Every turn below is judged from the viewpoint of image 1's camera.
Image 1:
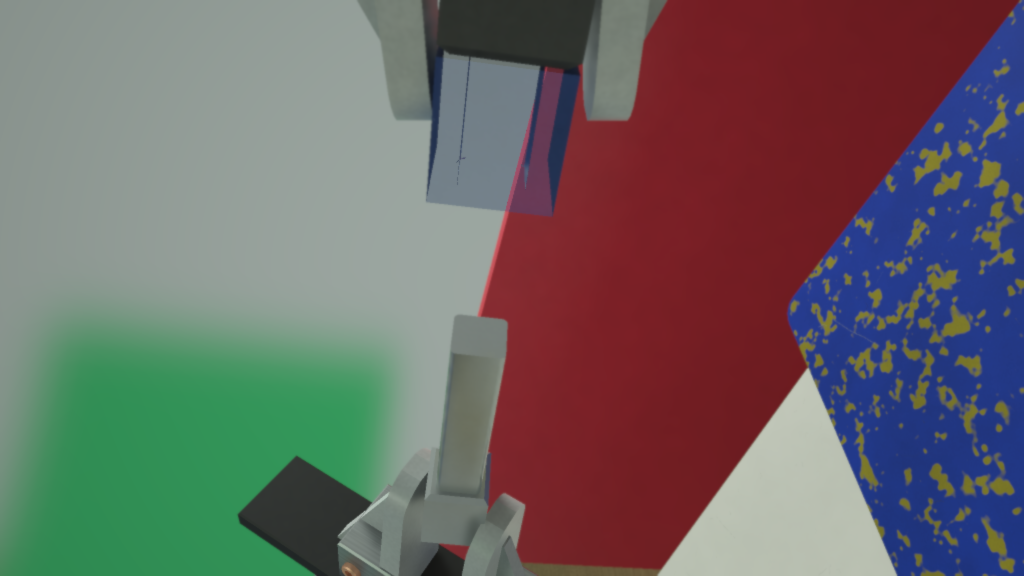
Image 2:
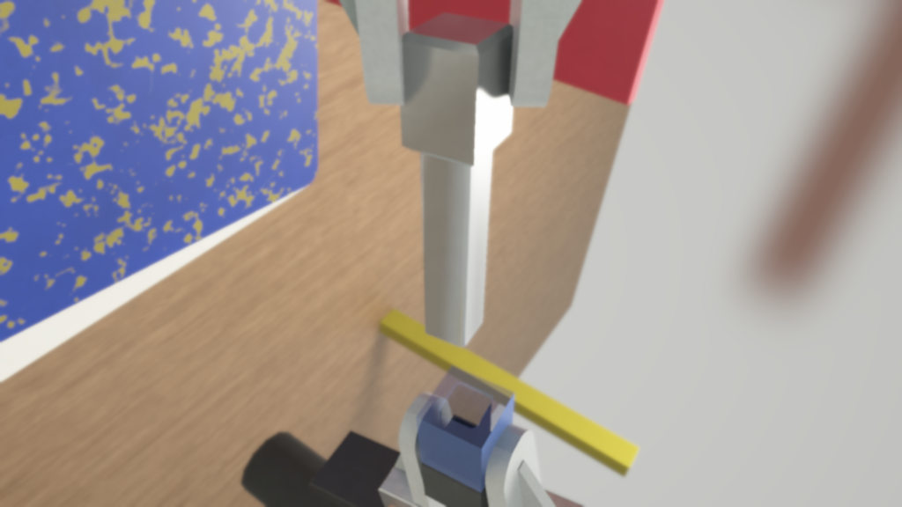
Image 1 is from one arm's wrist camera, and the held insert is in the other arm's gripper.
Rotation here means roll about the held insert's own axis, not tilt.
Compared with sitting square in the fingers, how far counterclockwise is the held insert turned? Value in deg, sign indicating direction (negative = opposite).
28
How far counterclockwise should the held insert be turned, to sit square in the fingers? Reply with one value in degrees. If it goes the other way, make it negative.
-28
